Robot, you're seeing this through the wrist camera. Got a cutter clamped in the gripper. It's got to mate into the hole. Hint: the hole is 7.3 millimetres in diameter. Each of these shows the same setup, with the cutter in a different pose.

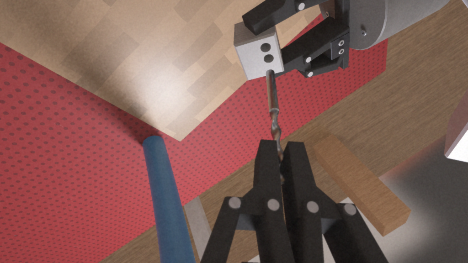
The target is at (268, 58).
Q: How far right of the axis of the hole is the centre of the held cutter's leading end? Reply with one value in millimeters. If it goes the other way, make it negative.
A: 0.0
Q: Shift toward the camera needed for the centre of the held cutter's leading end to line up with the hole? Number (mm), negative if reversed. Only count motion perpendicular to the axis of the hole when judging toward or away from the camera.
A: 0.0
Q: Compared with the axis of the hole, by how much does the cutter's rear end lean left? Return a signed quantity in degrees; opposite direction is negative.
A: 0
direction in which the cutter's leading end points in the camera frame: [0.03, -0.78, 0.62]
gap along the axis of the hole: 15.9 mm

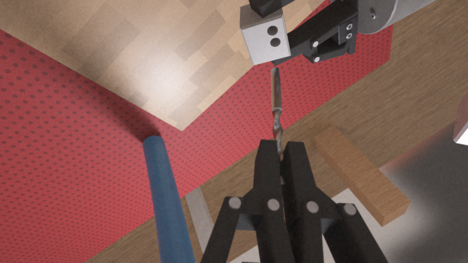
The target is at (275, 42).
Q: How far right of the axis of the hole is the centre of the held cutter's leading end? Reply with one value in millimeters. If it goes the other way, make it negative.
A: -2.3
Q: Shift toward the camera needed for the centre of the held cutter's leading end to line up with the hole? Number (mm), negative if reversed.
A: 6.4
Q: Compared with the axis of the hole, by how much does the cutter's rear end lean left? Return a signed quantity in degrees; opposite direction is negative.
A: 2
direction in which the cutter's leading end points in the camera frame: [0.07, -0.80, 0.60]
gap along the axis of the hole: 22.2 mm

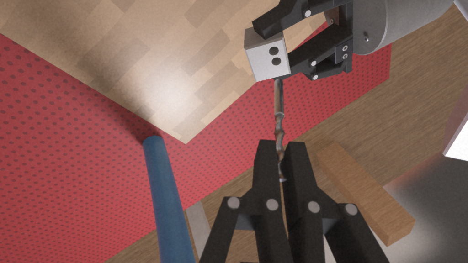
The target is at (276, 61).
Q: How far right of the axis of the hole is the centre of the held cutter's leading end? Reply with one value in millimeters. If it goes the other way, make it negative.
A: 0.1
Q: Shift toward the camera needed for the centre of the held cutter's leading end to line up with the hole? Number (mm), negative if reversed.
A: -0.1
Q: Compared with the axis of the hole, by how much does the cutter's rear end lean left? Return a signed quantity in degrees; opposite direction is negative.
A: 3
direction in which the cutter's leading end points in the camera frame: [0.12, -0.70, 0.71]
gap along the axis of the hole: 25.2 mm

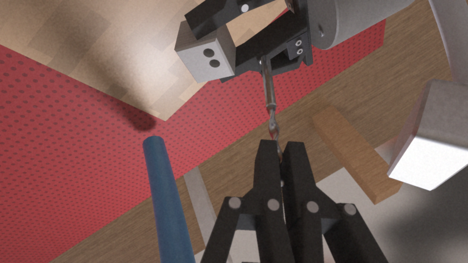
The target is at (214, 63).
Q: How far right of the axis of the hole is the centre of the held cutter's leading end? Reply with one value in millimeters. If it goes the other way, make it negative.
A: 32.9
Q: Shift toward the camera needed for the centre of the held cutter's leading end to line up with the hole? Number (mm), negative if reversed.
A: -7.7
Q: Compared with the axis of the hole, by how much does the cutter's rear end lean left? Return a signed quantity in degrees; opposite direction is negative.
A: -4
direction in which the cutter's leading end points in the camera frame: [-0.03, -0.89, 0.46]
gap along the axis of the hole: 1.4 mm
